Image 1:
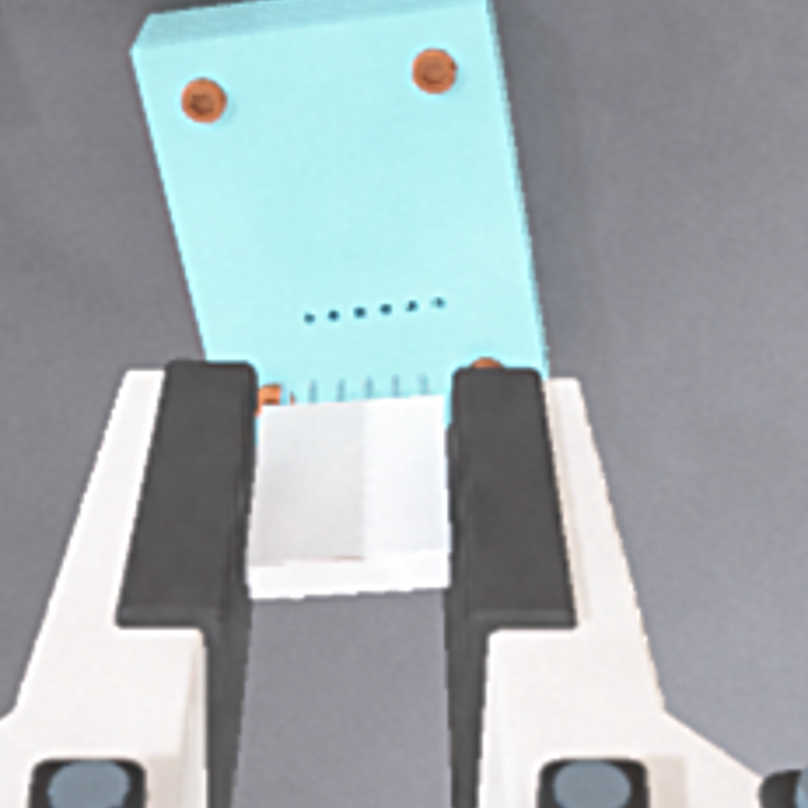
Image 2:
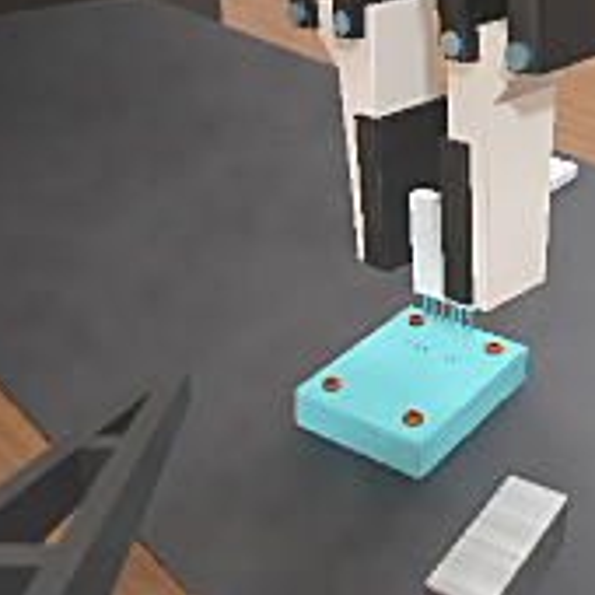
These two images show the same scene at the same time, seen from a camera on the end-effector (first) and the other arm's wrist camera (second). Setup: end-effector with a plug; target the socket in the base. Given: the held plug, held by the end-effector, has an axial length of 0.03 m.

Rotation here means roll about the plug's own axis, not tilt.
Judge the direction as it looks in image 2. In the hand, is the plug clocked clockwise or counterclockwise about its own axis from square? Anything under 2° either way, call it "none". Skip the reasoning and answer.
counterclockwise
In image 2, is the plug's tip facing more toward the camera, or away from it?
away
